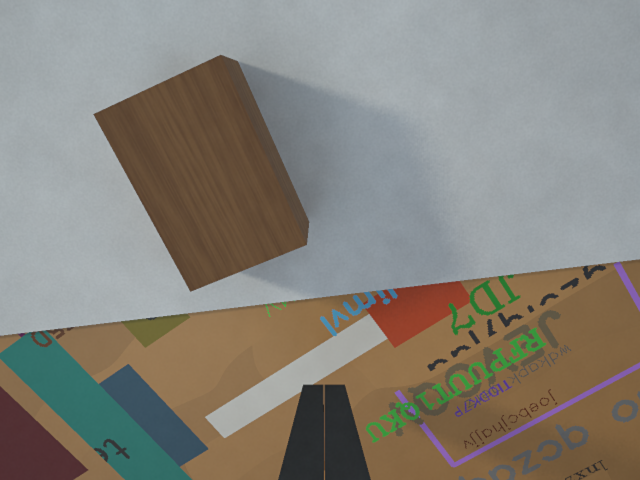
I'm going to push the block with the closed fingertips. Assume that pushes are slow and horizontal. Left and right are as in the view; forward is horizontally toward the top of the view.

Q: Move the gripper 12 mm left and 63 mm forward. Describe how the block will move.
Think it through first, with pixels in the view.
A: The push goes from (324, 400) to (283, 212).
In the view, it goes mostly up.
The center of mass is at (214, 174).
The push's line passes right of the center of mass.
Pushing up, right of the center of mass, turns it counterclockwise.
Answer: It slides, and turns counterclockwise by about 15° (seen from above).
